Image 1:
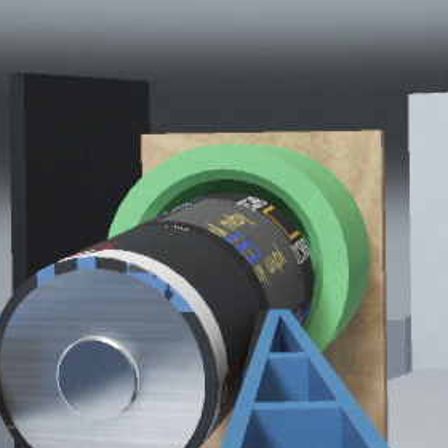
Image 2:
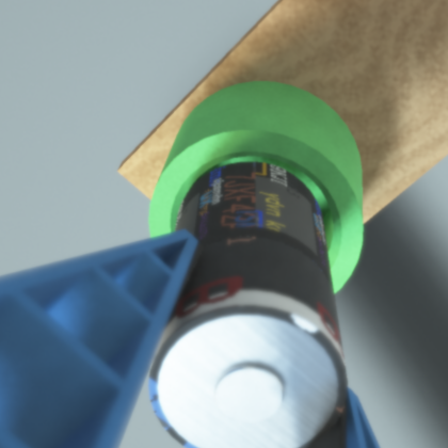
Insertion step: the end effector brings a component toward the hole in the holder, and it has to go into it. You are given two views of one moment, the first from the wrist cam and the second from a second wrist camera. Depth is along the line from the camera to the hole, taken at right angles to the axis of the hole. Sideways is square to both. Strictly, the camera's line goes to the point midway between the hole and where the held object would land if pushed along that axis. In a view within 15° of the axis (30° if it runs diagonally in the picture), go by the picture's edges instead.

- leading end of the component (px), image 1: [230, 277]
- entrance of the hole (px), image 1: [224, 270]
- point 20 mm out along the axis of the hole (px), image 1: [193, 283]
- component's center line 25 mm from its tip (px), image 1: [187, 310]
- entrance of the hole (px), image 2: [256, 232]
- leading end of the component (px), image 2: [250, 230]
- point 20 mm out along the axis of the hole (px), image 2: [247, 278]
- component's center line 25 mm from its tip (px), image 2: [250, 285]
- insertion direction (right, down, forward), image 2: [0.03, -0.61, 0.79]
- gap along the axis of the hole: 3.4 mm
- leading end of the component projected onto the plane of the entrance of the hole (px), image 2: [252, 223]
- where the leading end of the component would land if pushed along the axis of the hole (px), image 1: [235, 275]

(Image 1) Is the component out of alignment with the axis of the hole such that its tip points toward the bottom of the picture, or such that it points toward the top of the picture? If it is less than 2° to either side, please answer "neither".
up

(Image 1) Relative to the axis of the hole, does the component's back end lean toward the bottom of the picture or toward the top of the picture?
down

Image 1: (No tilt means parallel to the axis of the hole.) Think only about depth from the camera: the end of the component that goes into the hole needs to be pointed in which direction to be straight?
Away from the camera

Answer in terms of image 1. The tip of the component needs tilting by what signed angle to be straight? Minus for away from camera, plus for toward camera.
-4°

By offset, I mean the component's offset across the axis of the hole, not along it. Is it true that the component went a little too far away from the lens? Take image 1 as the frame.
No

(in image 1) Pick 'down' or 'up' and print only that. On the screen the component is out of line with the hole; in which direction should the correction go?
up

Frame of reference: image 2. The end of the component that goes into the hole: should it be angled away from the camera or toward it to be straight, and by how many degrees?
Toward the camera, 4°

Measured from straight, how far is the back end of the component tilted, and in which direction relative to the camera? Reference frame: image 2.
4°, toward the camera
